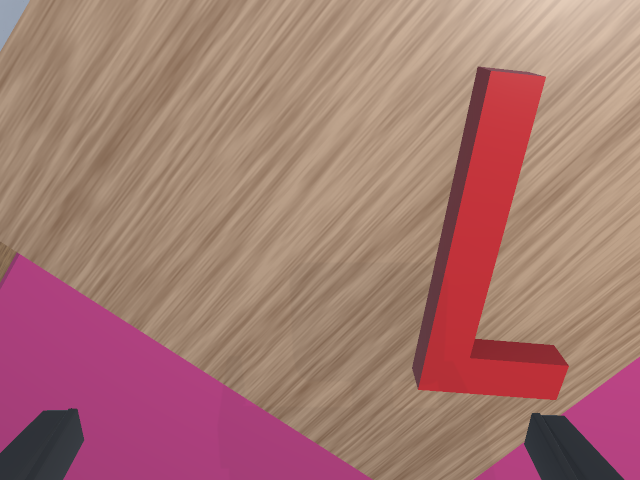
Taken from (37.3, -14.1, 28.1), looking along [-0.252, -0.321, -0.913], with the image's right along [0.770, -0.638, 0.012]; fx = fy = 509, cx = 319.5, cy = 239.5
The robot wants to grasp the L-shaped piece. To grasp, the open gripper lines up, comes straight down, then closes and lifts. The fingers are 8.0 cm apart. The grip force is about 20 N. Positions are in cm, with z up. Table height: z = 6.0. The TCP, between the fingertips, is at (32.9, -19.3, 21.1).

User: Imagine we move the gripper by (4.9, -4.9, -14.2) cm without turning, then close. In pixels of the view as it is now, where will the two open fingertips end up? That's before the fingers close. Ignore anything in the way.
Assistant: (376, 196) and (556, 199)

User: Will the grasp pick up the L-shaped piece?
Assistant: Yes.

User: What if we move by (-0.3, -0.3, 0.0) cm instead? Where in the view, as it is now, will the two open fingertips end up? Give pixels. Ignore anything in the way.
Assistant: (82, 440) and (519, 444)

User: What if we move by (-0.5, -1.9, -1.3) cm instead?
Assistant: (159, 441) and (528, 445)
